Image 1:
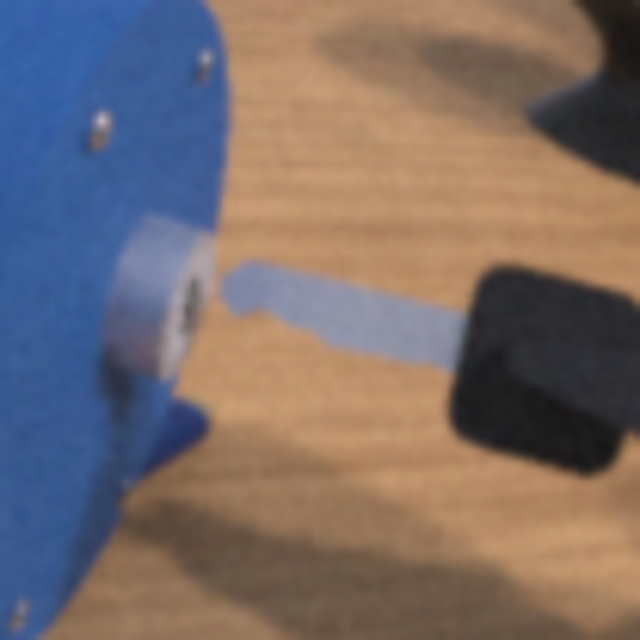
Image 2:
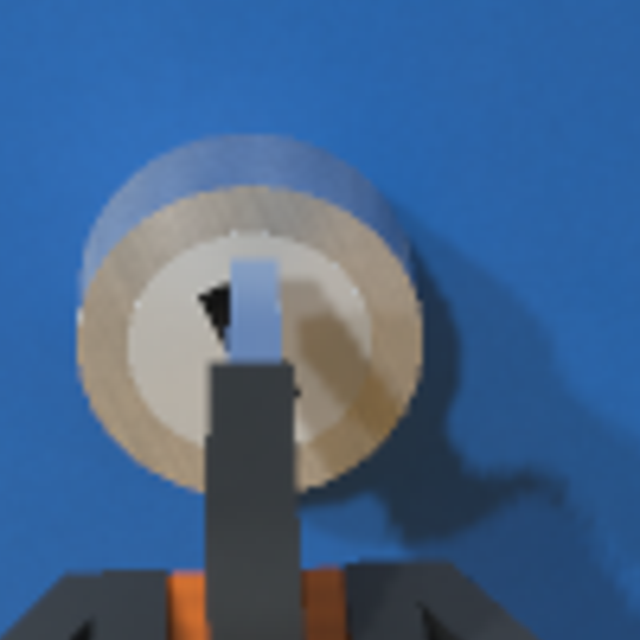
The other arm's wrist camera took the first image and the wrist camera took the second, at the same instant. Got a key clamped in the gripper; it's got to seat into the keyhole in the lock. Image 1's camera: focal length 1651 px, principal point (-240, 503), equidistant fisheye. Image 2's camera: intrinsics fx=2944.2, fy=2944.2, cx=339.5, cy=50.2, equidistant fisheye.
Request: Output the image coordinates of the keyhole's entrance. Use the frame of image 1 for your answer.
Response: (188, 307)
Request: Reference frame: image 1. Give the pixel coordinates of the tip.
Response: (222, 286)
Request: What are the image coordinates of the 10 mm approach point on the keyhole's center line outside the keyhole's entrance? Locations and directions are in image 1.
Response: (258, 330)
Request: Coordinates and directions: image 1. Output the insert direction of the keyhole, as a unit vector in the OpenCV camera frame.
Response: [-0.84, -0.33, 0.43]
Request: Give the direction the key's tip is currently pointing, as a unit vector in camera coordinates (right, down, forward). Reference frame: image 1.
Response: [-0.85, -0.26, 0.46]
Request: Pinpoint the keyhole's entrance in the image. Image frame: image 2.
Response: (250, 346)
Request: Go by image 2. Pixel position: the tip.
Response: (256, 310)
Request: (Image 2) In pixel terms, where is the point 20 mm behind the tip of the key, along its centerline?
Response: (258, 453)
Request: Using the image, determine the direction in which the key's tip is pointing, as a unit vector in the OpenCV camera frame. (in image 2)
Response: [-0.03, -0.28, 0.96]
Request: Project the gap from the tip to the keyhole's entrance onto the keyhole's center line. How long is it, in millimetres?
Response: 3 mm
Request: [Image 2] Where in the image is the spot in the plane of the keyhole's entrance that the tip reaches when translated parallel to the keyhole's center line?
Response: (254, 285)
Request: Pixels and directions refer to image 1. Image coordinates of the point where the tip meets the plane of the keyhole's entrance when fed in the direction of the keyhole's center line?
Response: (197, 279)
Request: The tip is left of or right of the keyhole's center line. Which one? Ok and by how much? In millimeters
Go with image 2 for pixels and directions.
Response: 0 mm
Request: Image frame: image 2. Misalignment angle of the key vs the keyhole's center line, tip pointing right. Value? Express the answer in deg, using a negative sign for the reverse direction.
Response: 1.0
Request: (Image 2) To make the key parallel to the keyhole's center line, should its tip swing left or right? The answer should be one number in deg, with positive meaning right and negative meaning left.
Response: -1.0
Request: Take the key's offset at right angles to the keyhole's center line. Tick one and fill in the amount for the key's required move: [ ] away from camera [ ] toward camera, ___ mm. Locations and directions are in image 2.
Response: Away from camera, 4 mm
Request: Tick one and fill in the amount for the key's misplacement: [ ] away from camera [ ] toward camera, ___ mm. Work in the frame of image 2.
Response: Toward camera, 4 mm
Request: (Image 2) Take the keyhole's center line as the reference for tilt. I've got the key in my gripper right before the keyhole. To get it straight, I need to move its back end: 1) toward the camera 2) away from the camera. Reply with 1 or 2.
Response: 2
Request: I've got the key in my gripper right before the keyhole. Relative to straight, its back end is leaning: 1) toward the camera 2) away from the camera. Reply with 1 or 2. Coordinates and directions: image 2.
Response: 1
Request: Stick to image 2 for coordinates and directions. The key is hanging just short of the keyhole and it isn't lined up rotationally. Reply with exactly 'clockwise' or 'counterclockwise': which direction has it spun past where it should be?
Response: clockwise
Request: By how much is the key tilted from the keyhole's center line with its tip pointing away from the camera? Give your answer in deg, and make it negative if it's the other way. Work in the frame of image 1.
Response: 1.1
